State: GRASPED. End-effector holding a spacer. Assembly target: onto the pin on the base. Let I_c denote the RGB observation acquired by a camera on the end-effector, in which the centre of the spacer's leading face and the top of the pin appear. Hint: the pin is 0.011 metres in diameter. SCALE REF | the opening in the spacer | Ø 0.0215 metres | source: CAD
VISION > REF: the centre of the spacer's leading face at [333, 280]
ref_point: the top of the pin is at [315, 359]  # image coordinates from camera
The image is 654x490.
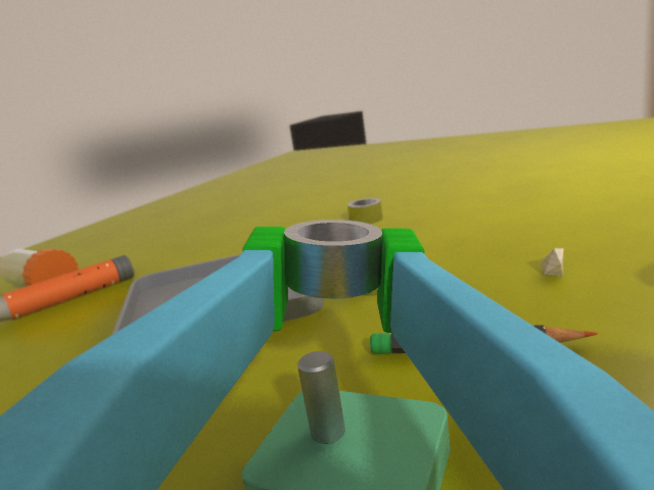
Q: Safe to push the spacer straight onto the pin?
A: No. Swing the spacer's rear end 9° left, pivoting on its bottom. Move the spacer 9 mm left and 12 mm toward the camera. Then guide it straight on.
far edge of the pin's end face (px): [314, 351]
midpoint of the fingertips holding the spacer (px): [332, 266]
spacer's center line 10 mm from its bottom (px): [333, 249]
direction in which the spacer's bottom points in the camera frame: [0.00, 0.96, 0.29]
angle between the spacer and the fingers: 90°
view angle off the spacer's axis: 69°
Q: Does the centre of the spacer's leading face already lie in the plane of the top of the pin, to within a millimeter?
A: no
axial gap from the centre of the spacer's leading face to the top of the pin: 19 mm
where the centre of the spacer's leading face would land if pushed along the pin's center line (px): [341, 334]
